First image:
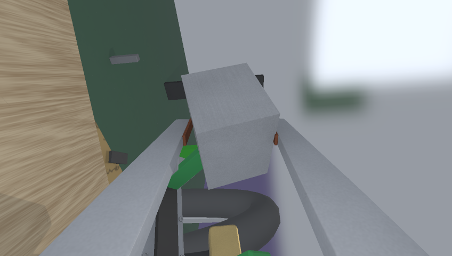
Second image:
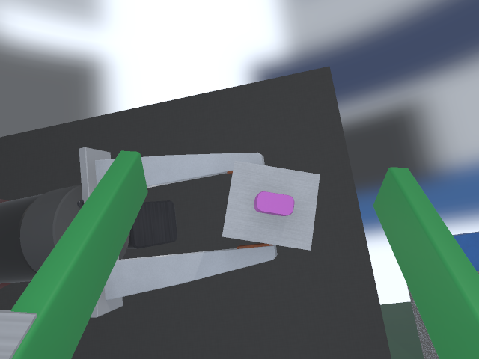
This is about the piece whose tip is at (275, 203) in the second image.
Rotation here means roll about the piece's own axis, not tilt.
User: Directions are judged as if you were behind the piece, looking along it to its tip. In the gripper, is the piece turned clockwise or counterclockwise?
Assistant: counterclockwise

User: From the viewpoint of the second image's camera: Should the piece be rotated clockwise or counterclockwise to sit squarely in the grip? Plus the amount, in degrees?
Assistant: 16.5 degrees counterclockwise

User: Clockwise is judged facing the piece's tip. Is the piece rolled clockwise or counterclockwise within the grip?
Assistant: clockwise

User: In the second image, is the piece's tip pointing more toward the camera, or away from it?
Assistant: toward

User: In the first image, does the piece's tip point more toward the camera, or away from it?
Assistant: away
